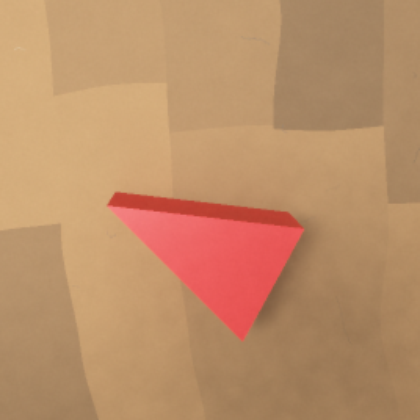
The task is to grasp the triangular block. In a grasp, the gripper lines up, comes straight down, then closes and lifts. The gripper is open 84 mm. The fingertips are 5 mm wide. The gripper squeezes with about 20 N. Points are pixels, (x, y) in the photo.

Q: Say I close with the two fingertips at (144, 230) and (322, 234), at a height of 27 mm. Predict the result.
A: A finger hits the triangular block on the way in.
